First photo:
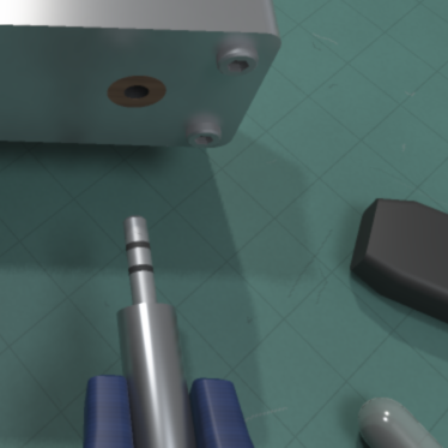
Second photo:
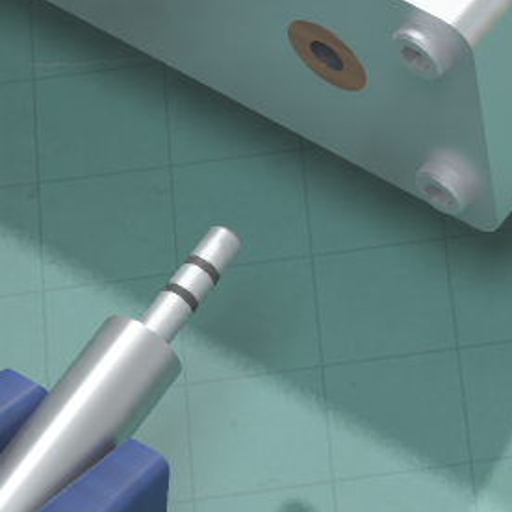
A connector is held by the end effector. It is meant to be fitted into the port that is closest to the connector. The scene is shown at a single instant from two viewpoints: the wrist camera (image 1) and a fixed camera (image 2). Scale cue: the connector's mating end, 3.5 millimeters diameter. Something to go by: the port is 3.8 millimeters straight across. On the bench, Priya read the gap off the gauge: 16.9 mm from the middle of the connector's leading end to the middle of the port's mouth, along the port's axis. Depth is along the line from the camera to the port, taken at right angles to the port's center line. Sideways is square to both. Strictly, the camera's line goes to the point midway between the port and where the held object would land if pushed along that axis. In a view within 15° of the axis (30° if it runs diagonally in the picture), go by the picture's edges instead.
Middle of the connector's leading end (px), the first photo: [134, 218]
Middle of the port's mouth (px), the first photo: [136, 91]
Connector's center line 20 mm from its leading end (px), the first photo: [151, 356]
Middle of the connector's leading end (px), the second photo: [229, 235]
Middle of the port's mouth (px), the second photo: [327, 55]
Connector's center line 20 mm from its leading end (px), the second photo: [105, 395]
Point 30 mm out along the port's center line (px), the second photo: [126, 281]
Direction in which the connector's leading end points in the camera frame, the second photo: [0.47, -0.73, 0.49]
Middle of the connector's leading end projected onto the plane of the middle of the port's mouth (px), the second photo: [337, 111]
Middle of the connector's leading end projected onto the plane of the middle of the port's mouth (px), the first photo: [128, 120]
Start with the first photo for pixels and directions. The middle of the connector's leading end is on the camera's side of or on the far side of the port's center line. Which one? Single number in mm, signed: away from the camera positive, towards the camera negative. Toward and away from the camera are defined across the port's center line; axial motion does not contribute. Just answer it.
8.5
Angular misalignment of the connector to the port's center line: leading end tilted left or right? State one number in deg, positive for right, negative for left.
-4
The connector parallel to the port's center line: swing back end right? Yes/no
No
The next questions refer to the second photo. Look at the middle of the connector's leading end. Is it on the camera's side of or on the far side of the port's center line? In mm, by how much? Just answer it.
7.6 mm to the far side
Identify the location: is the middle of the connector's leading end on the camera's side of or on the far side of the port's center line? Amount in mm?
7.6 mm to the far side
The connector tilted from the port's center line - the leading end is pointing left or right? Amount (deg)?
3 degrees left
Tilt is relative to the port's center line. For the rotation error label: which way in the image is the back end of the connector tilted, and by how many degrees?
Right, 3°
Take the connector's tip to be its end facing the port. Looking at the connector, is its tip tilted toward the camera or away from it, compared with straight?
away
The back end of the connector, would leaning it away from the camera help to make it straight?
Yes
